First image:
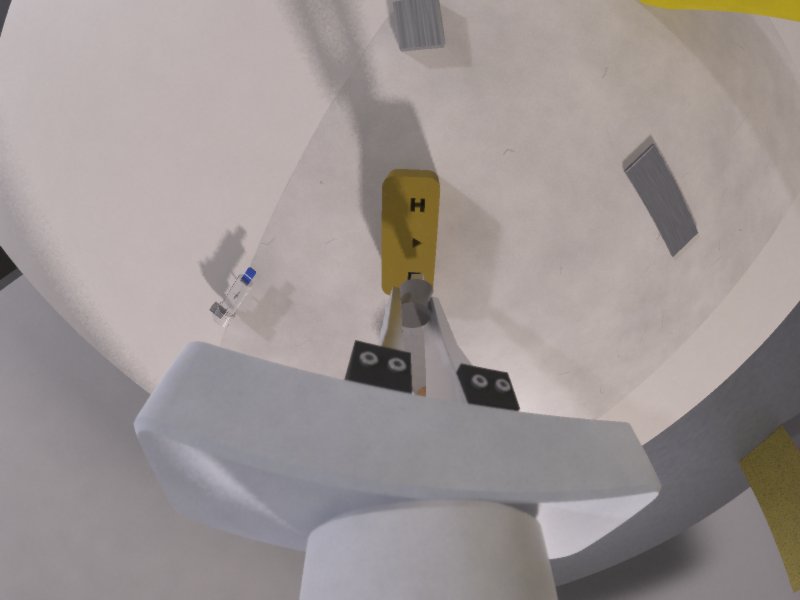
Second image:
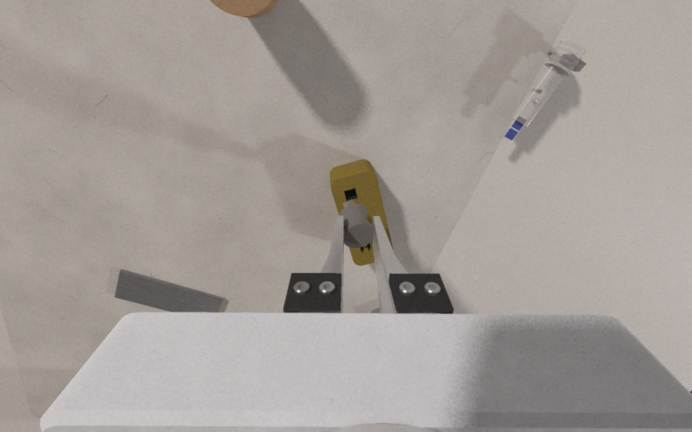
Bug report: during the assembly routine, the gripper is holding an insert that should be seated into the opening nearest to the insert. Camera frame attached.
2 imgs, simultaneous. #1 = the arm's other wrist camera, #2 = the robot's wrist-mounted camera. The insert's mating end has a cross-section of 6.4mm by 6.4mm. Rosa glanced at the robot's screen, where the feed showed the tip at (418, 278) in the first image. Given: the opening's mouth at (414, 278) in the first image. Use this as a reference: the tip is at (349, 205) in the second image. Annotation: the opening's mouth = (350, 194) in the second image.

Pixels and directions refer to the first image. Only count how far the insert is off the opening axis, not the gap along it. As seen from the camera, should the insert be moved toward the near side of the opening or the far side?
far
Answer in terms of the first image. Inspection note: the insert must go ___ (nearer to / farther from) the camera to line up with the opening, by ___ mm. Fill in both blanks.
Farther from, 3.3 mm
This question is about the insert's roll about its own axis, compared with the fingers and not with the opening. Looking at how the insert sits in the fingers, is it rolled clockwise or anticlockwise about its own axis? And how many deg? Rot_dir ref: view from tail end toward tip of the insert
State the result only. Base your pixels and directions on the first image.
Anticlockwise, 23.2°
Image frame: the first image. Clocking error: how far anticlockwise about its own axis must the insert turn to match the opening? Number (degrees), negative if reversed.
-8.2
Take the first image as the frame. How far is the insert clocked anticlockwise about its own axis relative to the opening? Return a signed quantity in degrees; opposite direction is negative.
8.2
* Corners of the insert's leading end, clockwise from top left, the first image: (411, 273), (423, 273), (424, 283), (413, 284)
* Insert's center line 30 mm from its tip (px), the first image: (412, 308)
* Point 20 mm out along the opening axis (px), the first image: (412, 296)
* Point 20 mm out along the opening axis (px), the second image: (354, 209)
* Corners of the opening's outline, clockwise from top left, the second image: (344, 191), (354, 188), (357, 198), (347, 200)
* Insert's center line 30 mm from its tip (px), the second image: (357, 229)
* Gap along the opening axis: 7.0 mm
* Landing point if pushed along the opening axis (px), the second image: (348, 200)
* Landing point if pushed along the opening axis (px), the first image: (418, 273)
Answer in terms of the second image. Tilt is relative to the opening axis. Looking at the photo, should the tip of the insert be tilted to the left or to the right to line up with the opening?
To the right.
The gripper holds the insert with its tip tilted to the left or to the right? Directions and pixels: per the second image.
The tip is tilted to the left.
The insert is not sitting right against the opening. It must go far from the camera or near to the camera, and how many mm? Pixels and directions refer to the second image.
Near to the camera, by 3.4 mm.
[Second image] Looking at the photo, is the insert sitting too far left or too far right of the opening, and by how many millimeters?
Too far left, 2.1 mm
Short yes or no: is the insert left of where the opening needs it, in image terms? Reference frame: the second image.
Yes
